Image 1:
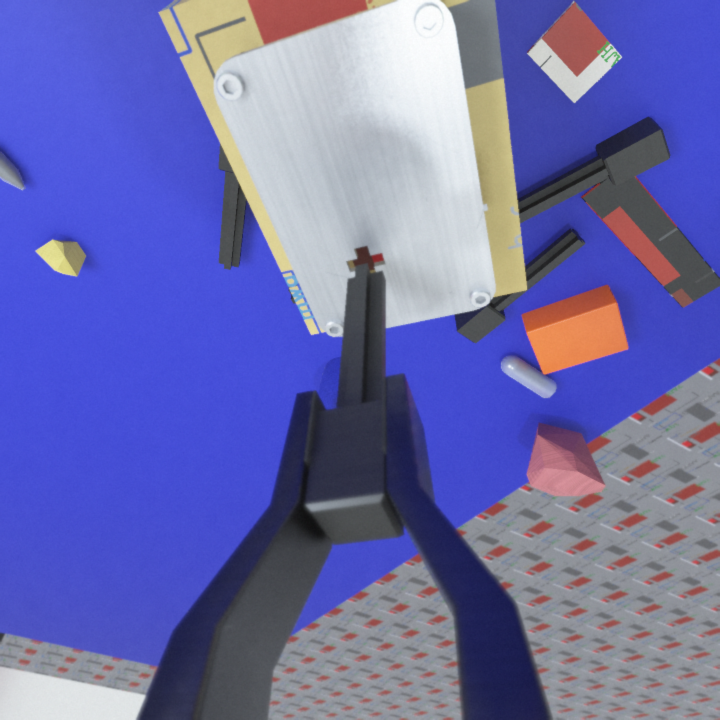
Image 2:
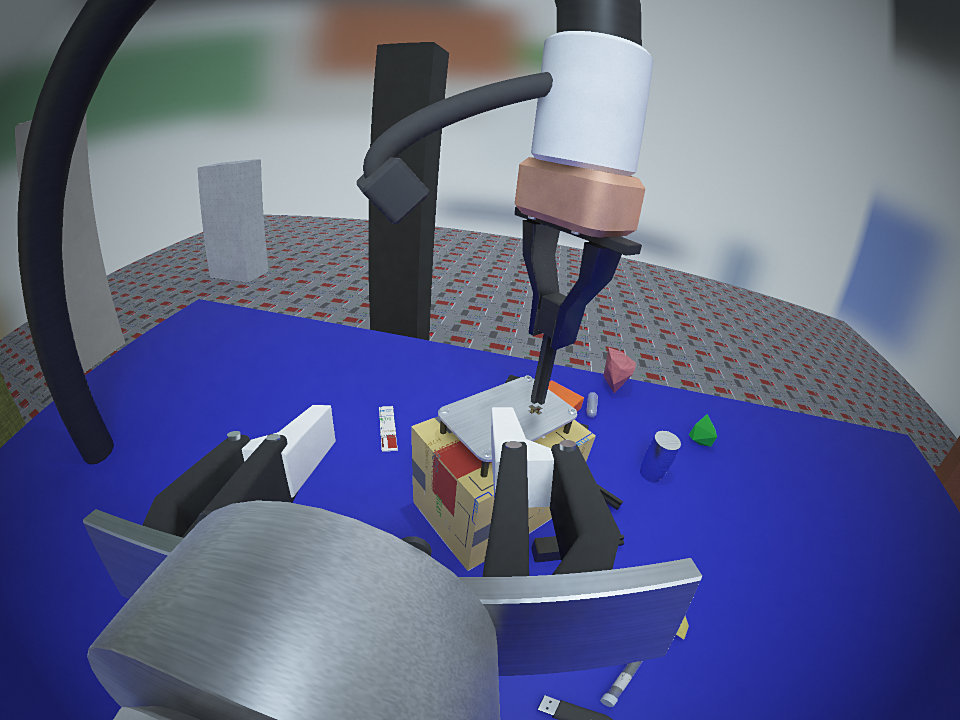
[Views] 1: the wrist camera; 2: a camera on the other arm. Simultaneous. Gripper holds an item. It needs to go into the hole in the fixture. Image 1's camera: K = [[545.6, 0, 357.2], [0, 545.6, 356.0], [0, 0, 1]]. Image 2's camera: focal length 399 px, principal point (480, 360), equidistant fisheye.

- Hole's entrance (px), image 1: (365, 262)
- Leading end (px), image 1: (366, 279)
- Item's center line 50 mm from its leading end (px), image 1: (361, 401)
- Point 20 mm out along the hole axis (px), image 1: (364, 301)
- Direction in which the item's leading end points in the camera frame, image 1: [0.04, -0.69, 0.73]
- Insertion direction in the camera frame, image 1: [0.04, -0.69, 0.73]
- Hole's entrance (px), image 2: (535, 409)
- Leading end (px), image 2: (537, 400)
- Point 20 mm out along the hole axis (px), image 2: (540, 388)
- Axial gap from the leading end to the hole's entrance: 8.3 mm
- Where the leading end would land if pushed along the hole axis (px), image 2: (535, 409)
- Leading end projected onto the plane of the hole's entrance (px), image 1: (367, 264)

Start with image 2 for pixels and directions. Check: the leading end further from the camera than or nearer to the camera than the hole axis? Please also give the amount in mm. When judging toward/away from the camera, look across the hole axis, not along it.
Further, 0.7 mm

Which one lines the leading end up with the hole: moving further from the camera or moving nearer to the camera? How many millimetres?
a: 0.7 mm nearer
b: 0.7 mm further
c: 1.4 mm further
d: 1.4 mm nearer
a

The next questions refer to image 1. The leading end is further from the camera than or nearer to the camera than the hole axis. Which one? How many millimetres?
Further, 0.5 mm
